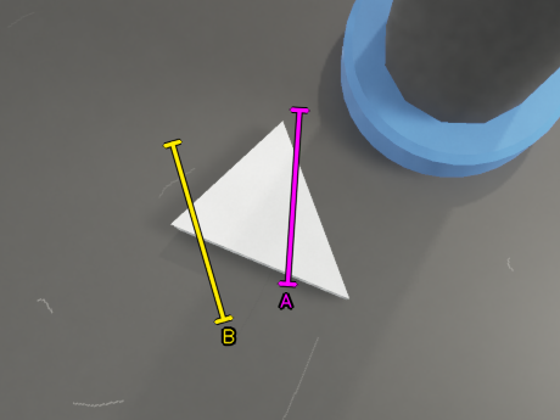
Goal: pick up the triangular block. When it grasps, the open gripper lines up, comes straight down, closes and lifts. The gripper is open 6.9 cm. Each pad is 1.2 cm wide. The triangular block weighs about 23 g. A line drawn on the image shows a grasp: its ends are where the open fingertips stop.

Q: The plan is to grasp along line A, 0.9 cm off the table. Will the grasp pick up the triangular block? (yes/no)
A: yes
